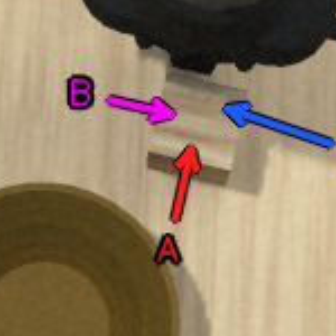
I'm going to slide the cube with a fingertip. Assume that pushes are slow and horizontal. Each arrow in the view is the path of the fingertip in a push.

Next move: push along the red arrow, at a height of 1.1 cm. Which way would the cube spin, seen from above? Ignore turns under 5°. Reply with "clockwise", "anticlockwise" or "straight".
straight
